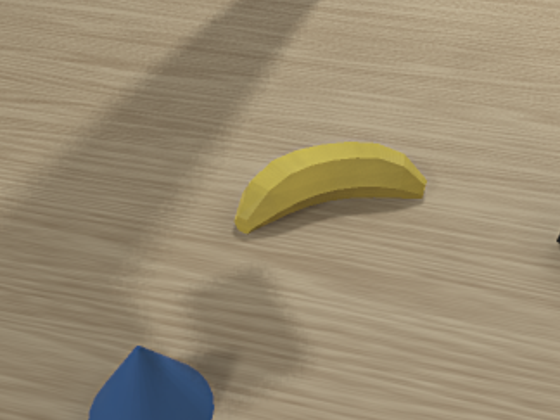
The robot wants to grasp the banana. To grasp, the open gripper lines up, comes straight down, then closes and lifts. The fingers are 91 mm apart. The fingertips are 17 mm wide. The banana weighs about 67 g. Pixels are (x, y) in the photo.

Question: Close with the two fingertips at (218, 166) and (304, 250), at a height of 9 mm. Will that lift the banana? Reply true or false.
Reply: true
